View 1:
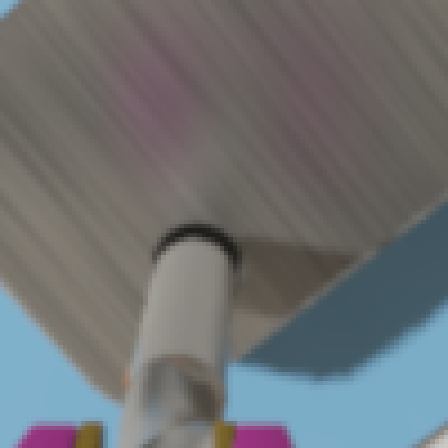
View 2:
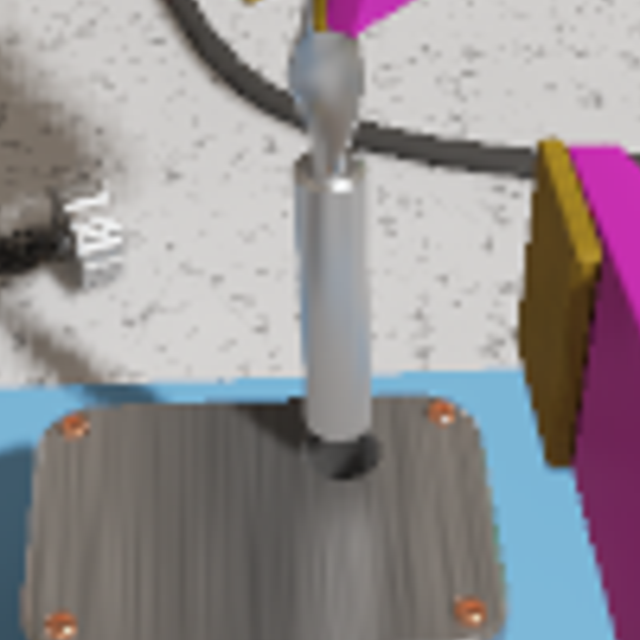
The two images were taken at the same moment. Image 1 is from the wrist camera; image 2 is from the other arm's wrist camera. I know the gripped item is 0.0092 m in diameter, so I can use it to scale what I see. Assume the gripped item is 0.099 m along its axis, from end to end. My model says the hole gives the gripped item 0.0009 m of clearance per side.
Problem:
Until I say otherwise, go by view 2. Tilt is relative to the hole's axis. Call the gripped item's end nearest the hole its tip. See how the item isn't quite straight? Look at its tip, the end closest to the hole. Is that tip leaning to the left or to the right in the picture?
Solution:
Right
